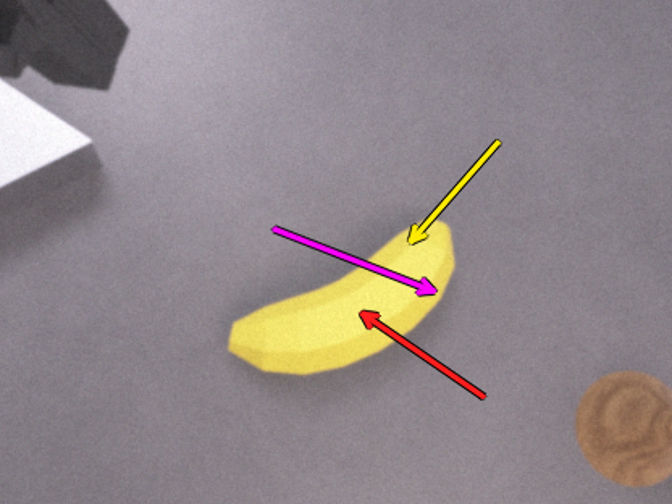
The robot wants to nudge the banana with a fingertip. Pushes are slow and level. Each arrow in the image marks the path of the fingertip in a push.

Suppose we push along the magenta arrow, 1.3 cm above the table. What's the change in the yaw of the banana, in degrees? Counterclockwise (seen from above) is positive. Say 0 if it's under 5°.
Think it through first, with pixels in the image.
The push goes from [274, 229] to [433, 291].
In the image, it goes mostly right.
The center of mass is at [354, 307].
The push's line passes above the center of mass.
Pushing right, above the center of mass, turns it clockwise.
Answer: -37
